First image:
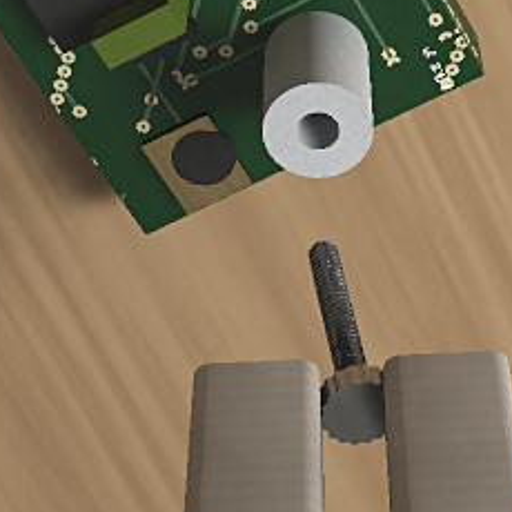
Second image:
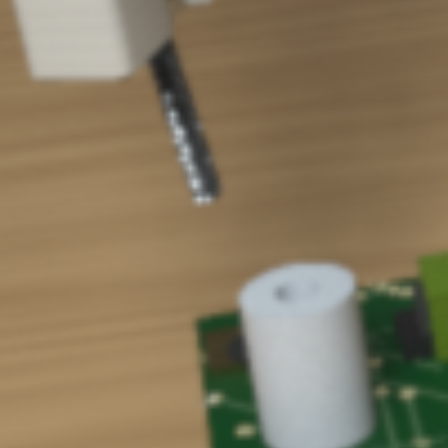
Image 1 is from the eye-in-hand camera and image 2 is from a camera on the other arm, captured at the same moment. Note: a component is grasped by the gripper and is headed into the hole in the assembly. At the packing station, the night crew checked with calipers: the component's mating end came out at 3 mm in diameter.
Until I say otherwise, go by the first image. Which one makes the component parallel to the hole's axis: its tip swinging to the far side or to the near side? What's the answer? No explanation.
far side
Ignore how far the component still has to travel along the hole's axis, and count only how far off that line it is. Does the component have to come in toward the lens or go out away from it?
in
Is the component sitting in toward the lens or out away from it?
out
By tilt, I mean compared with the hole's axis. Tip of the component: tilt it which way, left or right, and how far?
8° to the right
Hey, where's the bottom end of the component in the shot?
(322, 251)
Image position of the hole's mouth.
(318, 131)
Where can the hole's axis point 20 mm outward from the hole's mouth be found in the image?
(320, 249)
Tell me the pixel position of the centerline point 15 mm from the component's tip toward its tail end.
(348, 358)
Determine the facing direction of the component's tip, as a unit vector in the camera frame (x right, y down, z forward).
[-0.16, -0.49, 0.86]
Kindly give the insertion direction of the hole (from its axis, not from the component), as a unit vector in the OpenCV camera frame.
[-0.03, -0.44, 0.90]
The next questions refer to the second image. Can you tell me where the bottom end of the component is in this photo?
(208, 195)
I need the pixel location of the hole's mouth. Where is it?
(297, 290)
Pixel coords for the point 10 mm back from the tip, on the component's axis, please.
(178, 105)
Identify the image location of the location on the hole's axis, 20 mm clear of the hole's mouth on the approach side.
(265, 98)
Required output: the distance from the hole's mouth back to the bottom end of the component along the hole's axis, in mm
9.9
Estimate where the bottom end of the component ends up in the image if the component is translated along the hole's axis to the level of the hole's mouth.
(224, 288)
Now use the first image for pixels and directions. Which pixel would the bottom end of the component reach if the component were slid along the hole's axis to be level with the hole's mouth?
(321, 194)
